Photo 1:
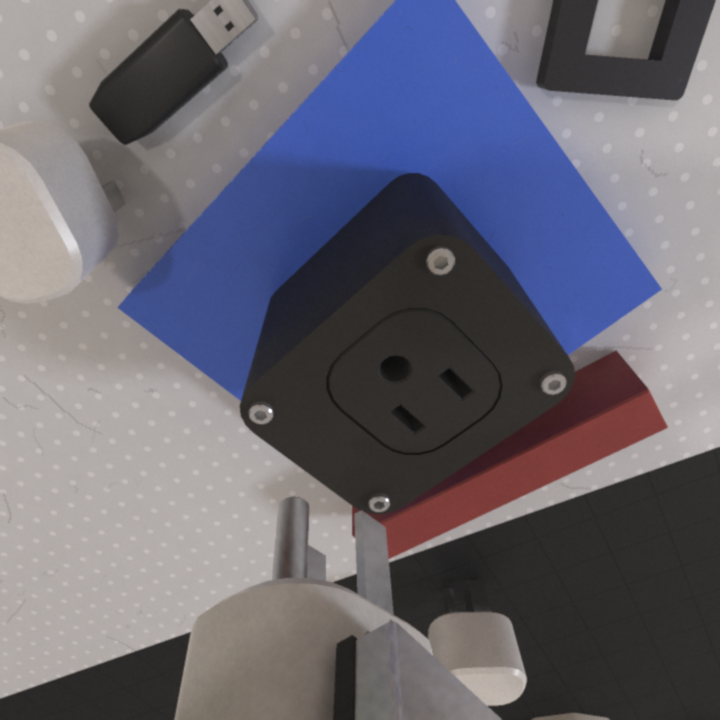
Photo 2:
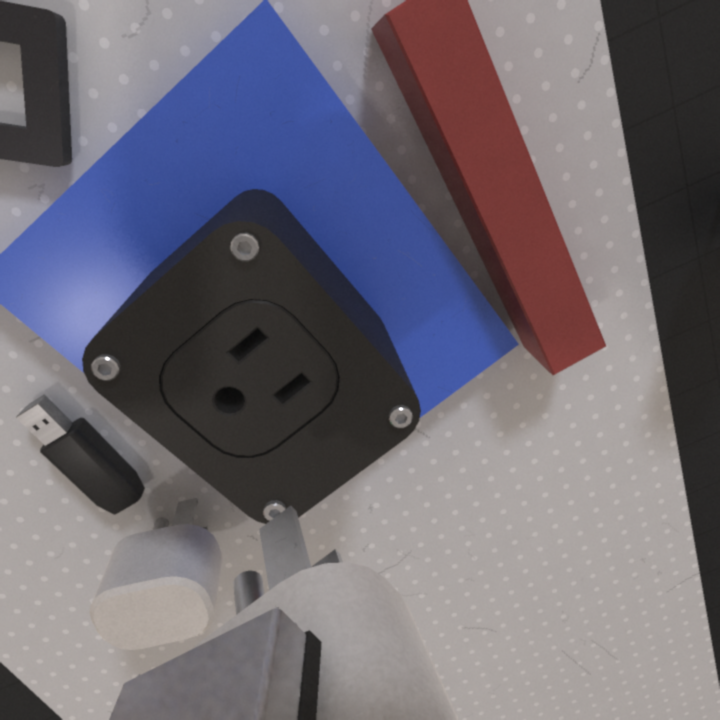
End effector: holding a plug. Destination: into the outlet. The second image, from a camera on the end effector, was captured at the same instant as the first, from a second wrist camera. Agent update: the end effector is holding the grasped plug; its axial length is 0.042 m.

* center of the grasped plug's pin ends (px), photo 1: [319, 520]
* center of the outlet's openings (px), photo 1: [414, 387]
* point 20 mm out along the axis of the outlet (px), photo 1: [427, 454]
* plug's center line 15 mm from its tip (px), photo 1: [317, 614]
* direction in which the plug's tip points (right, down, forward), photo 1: [-0.04, -0.64, 0.76]
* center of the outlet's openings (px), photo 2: [251, 383]
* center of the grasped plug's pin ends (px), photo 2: [275, 558]
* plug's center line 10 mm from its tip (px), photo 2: [284, 605]
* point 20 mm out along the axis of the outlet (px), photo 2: [243, 437]
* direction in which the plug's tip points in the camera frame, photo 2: [-0.27, -0.38, 0.88]
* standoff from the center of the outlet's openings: 28.7 mm
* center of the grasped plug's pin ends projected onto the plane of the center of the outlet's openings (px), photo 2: [278, 460]
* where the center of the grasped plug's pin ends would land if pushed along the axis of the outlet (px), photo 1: [325, 412]
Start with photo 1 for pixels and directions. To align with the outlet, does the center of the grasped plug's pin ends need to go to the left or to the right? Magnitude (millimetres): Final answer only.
18.3 mm right
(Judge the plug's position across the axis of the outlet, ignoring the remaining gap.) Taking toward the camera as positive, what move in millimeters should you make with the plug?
4.9 mm
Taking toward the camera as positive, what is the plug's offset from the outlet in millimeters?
-4.9 mm
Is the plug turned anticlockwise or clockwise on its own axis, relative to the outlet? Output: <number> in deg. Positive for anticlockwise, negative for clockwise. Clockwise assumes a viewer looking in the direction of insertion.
-5
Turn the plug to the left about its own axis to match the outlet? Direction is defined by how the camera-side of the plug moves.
yes
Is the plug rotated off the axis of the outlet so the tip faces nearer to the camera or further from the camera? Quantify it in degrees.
9° nearer
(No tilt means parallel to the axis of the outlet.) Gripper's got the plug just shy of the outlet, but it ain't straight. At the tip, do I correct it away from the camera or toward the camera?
Away
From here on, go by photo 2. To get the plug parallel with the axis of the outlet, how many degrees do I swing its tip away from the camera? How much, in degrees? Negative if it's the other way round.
-2
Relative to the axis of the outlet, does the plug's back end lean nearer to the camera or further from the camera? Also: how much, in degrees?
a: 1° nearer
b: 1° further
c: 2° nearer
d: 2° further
c
